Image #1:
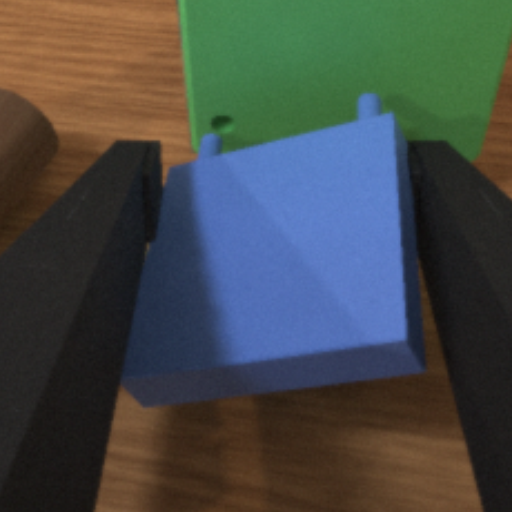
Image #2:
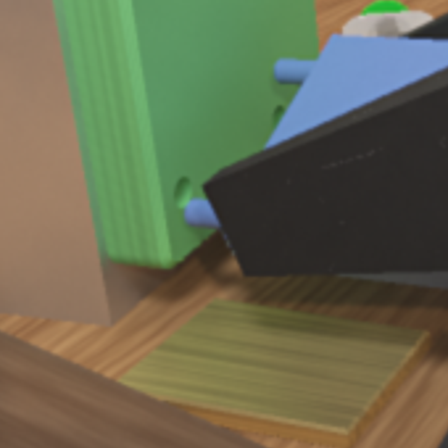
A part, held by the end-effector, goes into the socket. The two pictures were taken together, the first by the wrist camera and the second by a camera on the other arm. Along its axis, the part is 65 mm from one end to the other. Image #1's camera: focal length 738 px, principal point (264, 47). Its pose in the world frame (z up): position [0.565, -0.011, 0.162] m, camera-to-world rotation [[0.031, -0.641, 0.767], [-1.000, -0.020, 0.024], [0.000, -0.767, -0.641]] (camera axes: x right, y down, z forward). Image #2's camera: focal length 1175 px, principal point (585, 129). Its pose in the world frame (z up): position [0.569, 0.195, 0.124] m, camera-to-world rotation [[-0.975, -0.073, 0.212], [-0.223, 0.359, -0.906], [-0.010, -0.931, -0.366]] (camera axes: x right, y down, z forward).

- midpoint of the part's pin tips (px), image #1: (288, 120)
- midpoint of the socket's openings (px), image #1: (305, 125)
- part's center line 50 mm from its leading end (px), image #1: (270, 300)
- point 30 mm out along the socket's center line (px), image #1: (306, 222)
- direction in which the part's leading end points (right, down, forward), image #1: [0.09, -0.62, 0.78]
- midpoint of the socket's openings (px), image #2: (234, 152)
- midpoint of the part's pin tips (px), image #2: (237, 137)
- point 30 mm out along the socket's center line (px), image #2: (363, 163)
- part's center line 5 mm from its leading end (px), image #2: (258, 139)
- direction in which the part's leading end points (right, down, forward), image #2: [-0.96, -0.07, 0.28]
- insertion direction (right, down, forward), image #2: [-0.97, -0.07, 0.21]
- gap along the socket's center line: 3.8 mm
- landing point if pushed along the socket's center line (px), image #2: (221, 136)
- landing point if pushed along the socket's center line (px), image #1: (288, 109)
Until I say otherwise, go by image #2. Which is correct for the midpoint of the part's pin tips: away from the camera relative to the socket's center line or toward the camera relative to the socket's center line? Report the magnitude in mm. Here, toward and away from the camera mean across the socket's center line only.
toward, 6.3 mm
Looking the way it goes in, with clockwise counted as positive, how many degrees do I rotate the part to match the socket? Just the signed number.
+24
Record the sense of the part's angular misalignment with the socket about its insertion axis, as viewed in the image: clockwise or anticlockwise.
anticlockwise
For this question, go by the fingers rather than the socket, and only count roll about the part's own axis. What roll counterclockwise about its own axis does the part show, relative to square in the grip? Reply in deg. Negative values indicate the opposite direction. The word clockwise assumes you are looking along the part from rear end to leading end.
24
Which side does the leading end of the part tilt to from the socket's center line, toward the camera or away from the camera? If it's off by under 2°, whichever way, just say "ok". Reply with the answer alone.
away
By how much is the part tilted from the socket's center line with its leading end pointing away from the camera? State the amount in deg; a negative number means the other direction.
4
